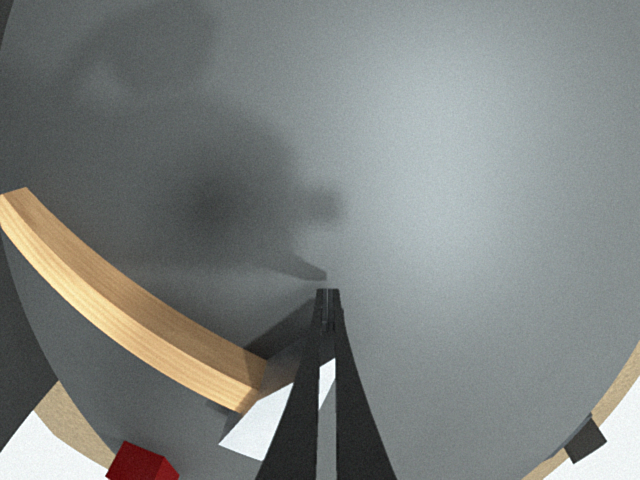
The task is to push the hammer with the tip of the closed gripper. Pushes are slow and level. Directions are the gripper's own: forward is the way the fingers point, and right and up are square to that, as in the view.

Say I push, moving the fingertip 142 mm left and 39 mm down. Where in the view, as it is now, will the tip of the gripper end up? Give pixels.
[105, 331]

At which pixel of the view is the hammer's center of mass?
[253, 396]

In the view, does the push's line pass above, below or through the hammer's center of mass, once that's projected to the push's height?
Above it

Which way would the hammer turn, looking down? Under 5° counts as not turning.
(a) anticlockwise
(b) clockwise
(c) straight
a
